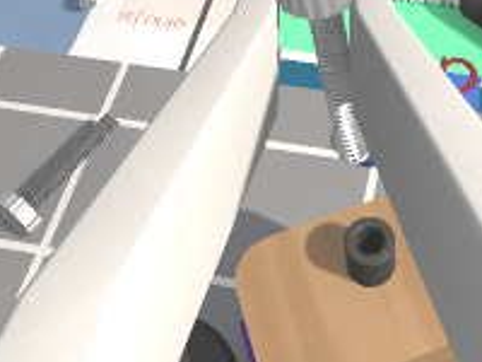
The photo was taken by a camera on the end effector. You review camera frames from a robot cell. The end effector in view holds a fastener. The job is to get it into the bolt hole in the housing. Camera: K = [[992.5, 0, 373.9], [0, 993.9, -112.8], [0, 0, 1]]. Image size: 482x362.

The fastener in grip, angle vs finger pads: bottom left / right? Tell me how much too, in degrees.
9 degrees right
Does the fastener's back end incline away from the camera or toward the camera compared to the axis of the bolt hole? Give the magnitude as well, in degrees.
12 degrees away
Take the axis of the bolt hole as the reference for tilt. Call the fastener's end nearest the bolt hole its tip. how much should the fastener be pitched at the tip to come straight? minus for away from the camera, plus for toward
-12°
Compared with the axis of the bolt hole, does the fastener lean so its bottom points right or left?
right
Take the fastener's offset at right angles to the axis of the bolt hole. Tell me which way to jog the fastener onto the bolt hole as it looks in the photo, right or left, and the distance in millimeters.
Right, 1.9 millimeters
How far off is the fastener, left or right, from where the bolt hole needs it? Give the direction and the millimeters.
1.9 mm left
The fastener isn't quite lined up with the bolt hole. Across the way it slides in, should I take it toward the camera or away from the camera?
away
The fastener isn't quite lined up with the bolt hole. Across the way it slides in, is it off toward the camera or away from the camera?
toward
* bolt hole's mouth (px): (369, 239)
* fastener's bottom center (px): (354, 153)
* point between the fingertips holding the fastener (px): (314, 18)
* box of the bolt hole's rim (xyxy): [354, 225, 384, 253]
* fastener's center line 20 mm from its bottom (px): (337, 71)
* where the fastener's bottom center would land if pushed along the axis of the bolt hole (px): (361, 260)
